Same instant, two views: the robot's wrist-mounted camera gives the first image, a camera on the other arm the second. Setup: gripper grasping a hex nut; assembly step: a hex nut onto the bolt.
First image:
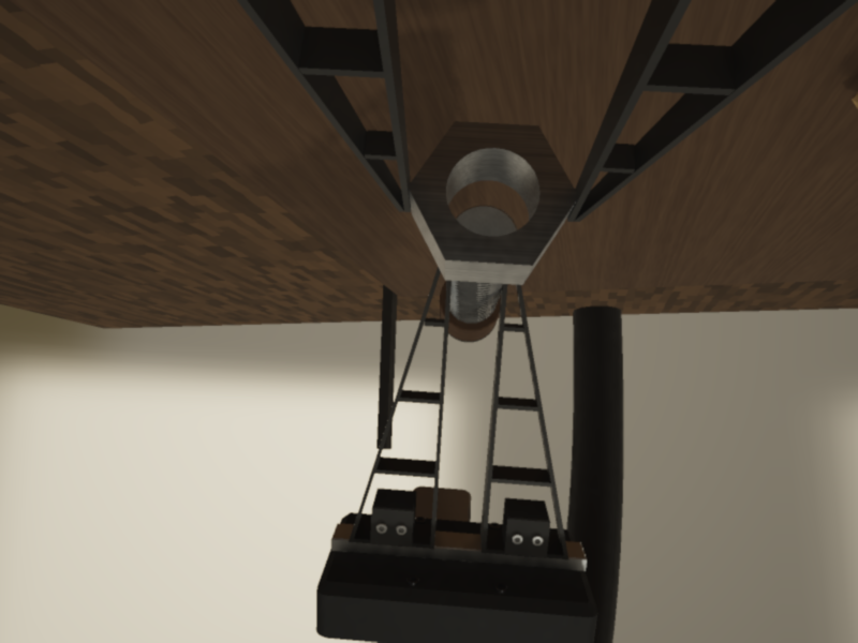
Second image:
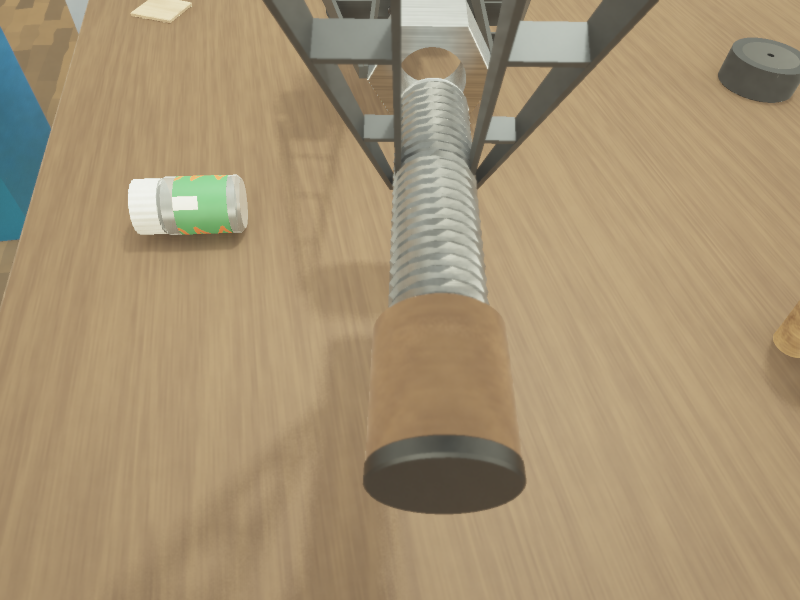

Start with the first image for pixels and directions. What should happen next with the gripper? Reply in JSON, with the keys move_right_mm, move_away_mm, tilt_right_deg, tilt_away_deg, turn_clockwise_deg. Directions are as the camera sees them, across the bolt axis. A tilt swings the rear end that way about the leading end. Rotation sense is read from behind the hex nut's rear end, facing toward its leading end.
{"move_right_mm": 0.0, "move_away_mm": 0.0, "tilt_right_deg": 0, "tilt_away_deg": 0, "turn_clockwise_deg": 0}
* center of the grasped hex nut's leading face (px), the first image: (487, 219)
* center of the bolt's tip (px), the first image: (483, 238)
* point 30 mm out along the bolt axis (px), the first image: (490, 202)
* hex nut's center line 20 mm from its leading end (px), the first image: (492, 192)
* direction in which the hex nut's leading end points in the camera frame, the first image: [0.03, 0.18, 0.98]
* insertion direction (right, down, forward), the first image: [0.03, 0.18, 0.98]
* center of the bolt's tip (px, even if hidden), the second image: (431, 109)
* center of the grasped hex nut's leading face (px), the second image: (431, 81)
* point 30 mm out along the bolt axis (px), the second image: (430, 62)
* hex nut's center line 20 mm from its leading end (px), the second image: (430, 52)
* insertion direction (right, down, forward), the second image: [-0.02, 0.78, -0.63]
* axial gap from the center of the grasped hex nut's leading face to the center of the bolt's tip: 17.4 mm
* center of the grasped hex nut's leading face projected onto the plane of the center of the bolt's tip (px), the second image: (431, 109)
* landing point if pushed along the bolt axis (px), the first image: (483, 238)
